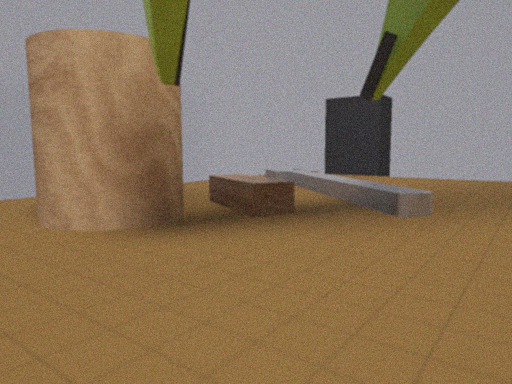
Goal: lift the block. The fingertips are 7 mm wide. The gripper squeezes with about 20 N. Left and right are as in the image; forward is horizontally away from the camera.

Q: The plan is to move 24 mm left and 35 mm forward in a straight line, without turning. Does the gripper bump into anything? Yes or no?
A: Yes
